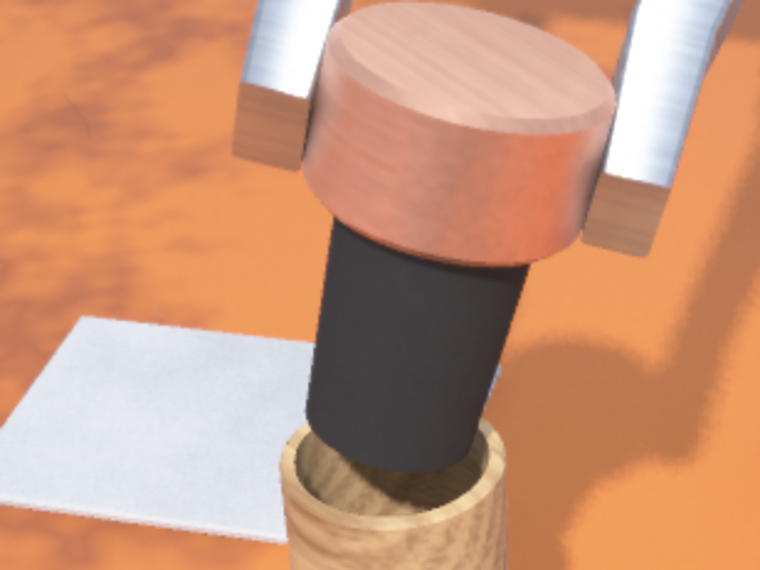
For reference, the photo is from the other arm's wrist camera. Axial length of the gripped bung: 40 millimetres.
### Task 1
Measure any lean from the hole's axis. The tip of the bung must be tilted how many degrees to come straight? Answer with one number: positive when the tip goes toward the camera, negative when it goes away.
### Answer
-4°
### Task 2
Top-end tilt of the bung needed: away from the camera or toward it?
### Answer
The top end needs tilting 4° toward the camera.
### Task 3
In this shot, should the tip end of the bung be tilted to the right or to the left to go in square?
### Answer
It should be tilted to the right.
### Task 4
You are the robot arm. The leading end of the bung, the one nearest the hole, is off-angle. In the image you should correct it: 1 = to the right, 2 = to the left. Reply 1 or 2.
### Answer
1
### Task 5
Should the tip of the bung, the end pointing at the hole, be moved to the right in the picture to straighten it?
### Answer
Yes
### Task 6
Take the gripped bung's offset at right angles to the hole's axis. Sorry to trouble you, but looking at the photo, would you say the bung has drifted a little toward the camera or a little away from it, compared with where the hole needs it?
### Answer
toward
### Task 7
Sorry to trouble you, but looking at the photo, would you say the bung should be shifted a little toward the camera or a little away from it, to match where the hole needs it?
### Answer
away
